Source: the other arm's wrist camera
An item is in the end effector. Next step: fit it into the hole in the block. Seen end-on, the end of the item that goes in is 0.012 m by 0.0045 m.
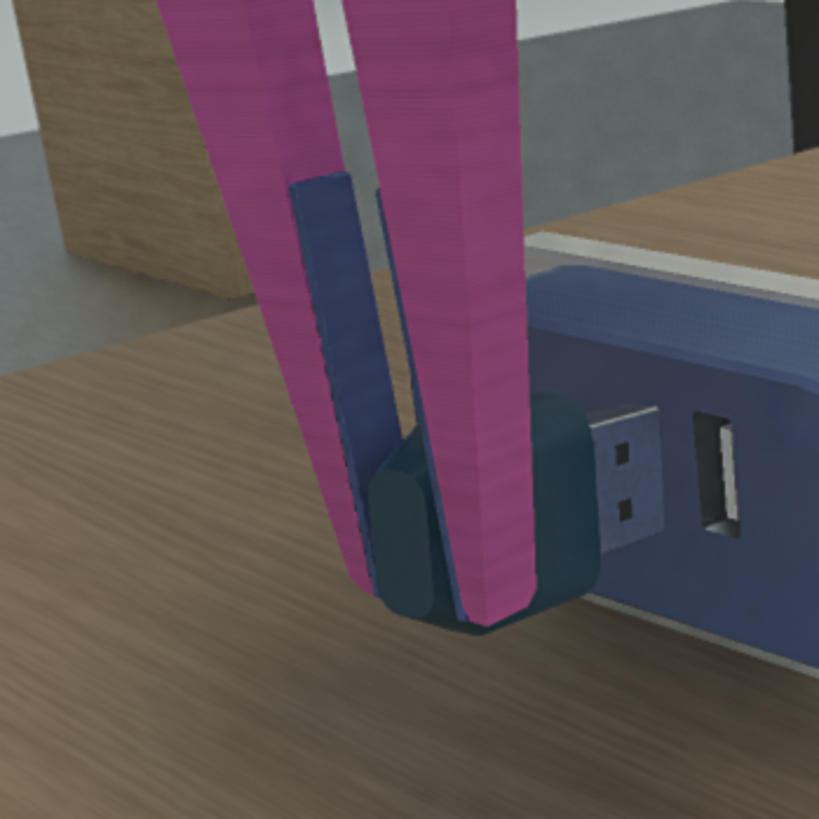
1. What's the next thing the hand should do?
Swing the item's tail end 4° down in the image and 9° farther from the camera, pivoting on its tip. Turn it 4° clockwise, as seen from its tail end. Shift the item 3.7 mm down in the image and 1.7 mm farther from the camera. Then guide it straight in.

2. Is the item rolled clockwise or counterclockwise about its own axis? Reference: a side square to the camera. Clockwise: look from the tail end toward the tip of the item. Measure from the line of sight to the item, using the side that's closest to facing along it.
clockwise

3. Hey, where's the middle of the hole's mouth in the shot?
(716, 475)

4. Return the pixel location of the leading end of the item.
(644, 466)

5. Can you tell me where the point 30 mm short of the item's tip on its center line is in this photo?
(407, 542)

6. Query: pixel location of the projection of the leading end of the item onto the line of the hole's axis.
(650, 506)

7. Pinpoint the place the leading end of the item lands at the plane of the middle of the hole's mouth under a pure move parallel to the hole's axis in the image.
(711, 436)
